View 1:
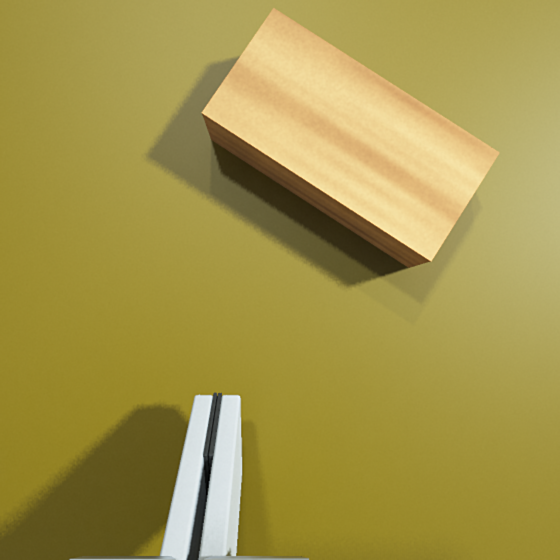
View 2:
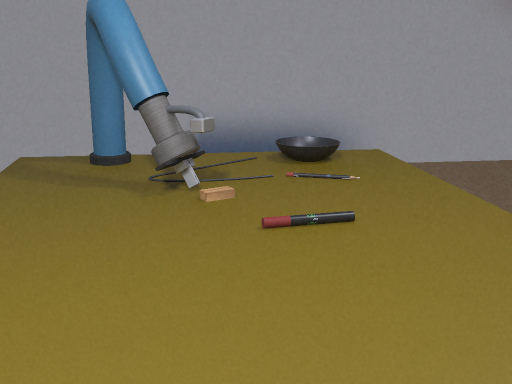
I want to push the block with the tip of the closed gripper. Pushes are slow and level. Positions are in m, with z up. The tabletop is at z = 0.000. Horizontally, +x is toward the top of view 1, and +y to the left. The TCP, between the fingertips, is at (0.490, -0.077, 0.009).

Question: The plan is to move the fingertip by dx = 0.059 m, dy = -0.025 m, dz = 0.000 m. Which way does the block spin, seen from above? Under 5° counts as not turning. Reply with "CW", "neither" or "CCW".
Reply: neither

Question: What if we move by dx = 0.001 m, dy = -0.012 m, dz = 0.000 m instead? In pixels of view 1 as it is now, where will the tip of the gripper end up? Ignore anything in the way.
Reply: (277, 426)

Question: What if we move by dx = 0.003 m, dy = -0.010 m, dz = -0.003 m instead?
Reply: (268, 416)

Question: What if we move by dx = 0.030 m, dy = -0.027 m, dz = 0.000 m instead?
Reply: (347, 288)

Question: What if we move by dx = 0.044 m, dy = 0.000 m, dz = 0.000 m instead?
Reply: (221, 219)
